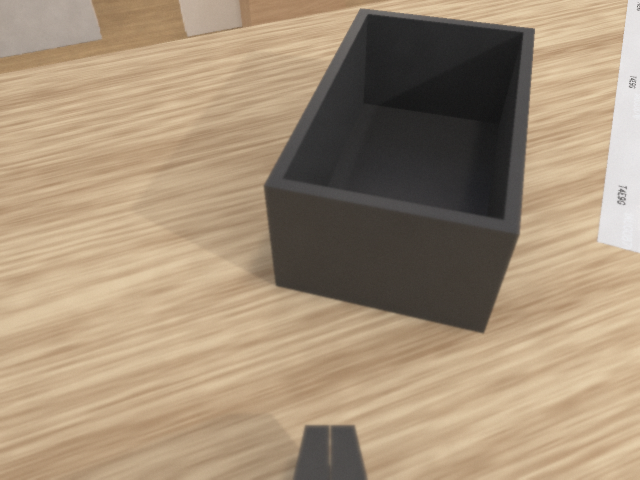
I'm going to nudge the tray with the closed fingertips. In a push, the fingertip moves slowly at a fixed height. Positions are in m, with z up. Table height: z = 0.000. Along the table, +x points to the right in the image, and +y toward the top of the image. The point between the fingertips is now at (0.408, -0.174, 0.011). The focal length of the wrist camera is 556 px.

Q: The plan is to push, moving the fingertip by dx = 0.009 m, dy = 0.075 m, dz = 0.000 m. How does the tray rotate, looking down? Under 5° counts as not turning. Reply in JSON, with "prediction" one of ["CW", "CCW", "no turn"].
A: {"prediction": "CW"}
